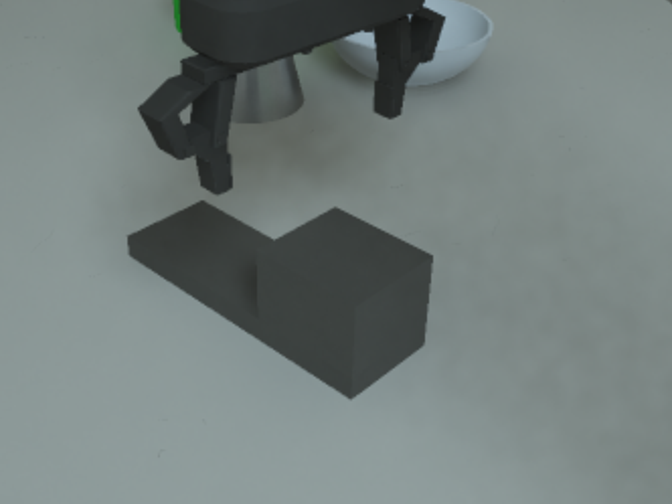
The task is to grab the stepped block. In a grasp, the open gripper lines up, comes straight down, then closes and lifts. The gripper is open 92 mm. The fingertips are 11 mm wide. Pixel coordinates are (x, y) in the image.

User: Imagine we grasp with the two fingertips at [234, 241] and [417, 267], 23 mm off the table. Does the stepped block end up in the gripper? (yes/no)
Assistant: no
